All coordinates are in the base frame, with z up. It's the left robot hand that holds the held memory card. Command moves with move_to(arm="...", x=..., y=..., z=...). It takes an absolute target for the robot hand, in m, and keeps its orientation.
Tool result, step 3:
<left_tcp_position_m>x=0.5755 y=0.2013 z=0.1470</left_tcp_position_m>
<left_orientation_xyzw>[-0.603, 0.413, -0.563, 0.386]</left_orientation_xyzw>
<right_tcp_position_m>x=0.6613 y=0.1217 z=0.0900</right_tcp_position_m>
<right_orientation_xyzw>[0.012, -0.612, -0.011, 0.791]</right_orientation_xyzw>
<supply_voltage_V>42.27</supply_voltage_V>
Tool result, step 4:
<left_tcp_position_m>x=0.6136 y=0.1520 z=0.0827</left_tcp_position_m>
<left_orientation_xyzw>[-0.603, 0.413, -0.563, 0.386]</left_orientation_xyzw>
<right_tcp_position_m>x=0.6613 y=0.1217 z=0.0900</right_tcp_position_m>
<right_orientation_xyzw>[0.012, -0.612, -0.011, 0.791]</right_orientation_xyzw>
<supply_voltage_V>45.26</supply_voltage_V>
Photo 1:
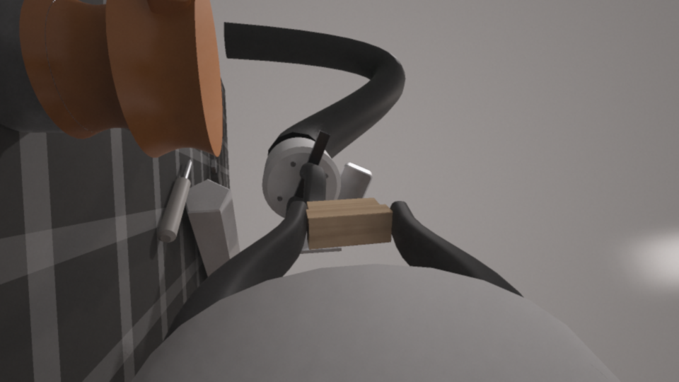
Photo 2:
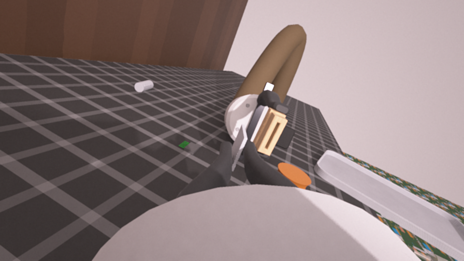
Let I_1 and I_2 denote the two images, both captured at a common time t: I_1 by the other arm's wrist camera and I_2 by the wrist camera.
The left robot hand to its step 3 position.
move_to(arm="left", x=0.5755, y=0.2013, z=0.1470)

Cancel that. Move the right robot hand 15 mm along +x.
move_to(arm="right", x=0.6763, y=0.1217, z=0.0900)

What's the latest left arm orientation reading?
[-0.603, 0.413, -0.563, 0.386]
